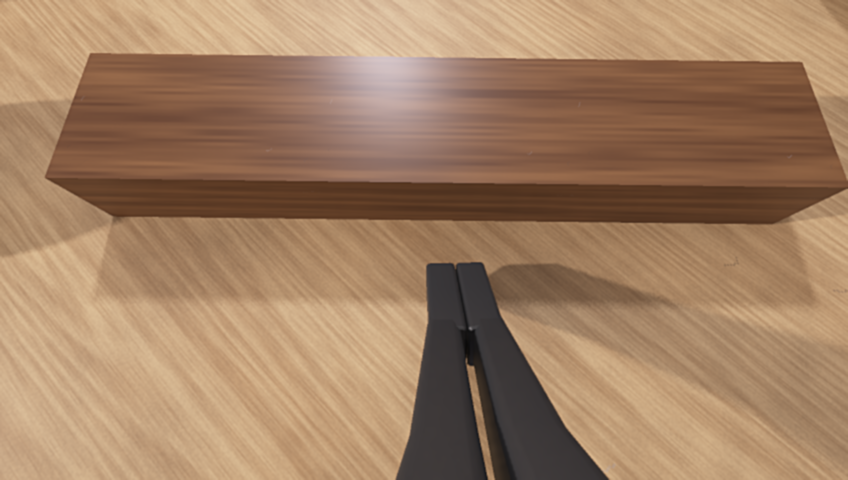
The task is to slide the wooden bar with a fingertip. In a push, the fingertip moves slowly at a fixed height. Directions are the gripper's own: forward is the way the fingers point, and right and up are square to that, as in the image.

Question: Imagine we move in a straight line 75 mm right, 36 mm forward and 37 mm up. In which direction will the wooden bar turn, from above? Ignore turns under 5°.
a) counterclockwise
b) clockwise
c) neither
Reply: a

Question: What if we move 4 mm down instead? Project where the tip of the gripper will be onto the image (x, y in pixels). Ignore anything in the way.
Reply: (454, 290)

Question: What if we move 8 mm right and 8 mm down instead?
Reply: (483, 303)
